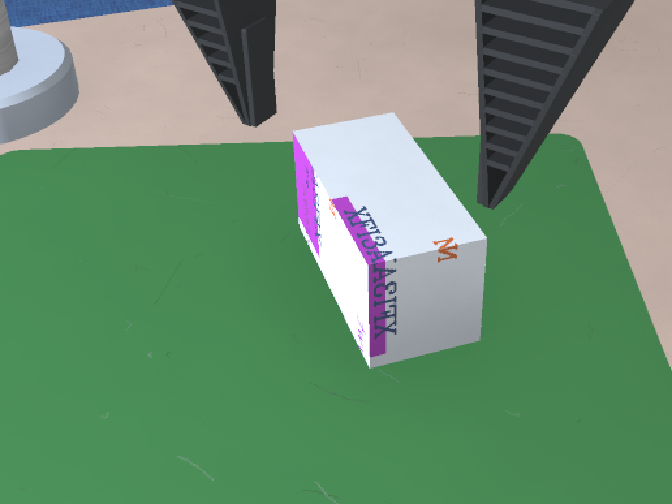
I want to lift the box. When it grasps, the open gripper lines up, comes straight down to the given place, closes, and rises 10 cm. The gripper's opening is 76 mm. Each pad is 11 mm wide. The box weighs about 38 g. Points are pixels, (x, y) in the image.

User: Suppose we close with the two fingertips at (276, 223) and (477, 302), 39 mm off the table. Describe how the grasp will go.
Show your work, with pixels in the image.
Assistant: Way in: clear.
The fingers overlap it by 5 mm from their tips.
They meet a corner or a slope.
That's too steep for friction to hold.
Answer: It slips out as the fingers close.
